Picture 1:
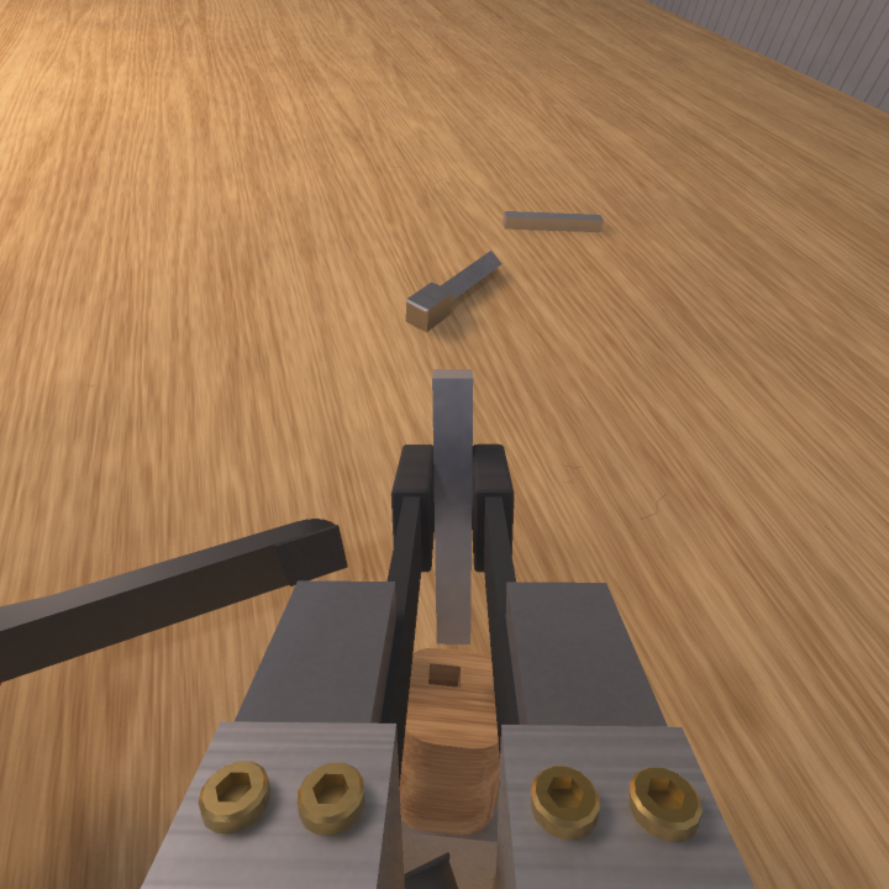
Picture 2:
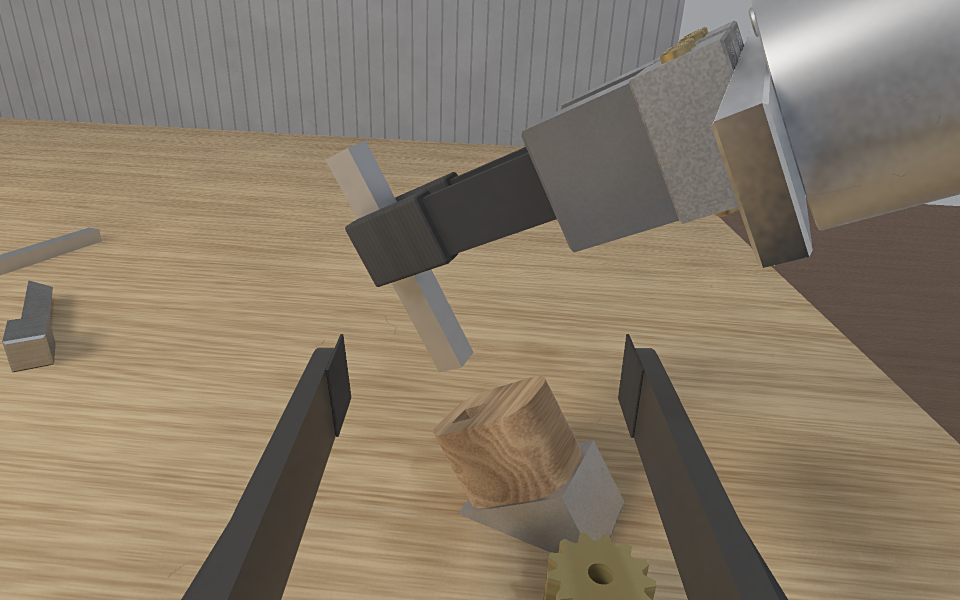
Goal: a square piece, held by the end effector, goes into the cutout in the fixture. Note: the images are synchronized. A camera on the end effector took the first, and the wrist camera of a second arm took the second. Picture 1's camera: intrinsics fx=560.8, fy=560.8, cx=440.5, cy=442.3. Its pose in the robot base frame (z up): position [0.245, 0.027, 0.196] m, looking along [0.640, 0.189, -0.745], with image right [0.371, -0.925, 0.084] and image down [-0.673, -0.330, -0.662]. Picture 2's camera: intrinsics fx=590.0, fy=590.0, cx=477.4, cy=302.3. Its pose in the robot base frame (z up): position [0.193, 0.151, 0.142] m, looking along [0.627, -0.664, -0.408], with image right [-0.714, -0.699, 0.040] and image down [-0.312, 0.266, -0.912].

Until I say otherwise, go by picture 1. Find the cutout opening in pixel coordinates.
(444,675)

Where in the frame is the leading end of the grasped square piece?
(453,632)

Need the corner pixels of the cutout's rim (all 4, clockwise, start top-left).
(429,663), (460,666), (460,687), (428,684)

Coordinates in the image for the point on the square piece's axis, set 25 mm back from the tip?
(453,553)

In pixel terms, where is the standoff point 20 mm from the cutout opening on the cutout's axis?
(453,614)

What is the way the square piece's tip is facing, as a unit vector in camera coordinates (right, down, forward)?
[0.01, 0.94, 0.35]

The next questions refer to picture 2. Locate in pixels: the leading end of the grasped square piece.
(456,362)

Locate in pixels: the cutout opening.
(469,413)

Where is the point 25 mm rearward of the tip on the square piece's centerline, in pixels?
(421,294)

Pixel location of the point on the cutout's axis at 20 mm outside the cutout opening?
(440,359)

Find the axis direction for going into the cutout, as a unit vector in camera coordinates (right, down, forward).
[0.45, 0.88, 0.12]

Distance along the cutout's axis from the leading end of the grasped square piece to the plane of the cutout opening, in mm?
17 mm

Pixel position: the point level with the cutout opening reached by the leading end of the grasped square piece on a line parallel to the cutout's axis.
(481,409)

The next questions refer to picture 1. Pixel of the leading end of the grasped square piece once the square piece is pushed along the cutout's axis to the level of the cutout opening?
(446,686)

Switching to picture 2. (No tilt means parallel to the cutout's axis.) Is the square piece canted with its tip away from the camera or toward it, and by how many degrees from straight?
Tip away from the camera, 9°

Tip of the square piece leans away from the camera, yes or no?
Yes

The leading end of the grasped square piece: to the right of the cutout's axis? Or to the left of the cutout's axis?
Right

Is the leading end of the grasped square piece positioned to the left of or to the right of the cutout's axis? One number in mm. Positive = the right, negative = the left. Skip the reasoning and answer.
4

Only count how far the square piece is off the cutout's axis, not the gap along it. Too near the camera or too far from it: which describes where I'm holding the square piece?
Too near the camera.

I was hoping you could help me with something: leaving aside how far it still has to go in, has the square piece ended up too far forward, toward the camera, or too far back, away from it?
forward

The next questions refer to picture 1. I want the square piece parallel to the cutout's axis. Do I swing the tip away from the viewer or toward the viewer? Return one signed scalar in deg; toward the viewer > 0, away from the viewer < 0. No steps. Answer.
6

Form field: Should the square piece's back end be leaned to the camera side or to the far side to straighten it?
The back end should be leaned 6° to the far side.
